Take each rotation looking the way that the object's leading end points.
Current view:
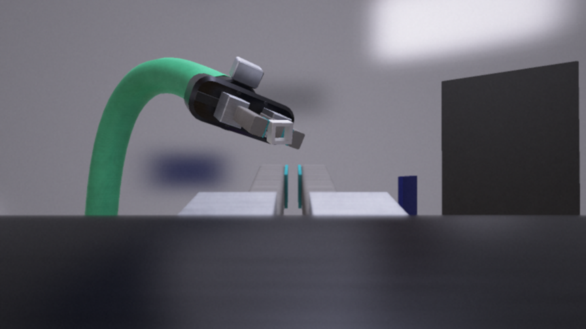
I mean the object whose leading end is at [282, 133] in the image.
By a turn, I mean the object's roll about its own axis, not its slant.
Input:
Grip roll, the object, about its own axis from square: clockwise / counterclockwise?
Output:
clockwise
